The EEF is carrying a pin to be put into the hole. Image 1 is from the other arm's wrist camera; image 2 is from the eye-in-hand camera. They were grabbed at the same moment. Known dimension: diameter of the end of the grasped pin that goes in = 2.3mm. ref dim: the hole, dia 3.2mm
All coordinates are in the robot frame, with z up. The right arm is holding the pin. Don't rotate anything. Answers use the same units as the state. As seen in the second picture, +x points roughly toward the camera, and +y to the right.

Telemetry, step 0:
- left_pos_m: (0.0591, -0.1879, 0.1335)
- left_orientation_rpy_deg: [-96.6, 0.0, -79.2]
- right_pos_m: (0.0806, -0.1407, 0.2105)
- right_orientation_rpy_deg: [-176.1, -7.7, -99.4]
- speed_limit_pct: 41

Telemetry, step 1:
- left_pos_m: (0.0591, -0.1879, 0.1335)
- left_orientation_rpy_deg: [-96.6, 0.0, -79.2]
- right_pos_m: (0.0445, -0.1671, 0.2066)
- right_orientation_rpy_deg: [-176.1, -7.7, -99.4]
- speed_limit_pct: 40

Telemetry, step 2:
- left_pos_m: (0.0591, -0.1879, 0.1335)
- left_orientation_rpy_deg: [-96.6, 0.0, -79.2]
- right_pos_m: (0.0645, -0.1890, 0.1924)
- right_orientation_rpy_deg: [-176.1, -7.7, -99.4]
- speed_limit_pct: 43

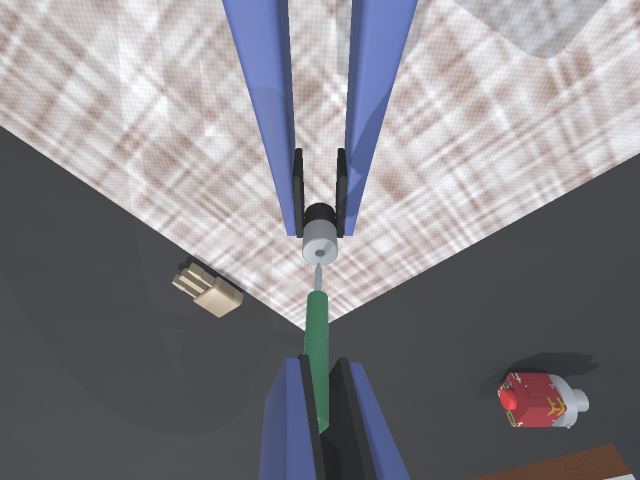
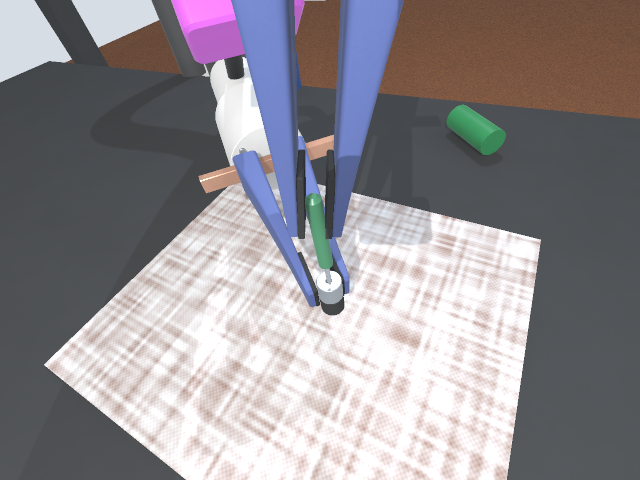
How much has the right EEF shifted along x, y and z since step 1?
(0.0200, -0.0219, -0.0142)
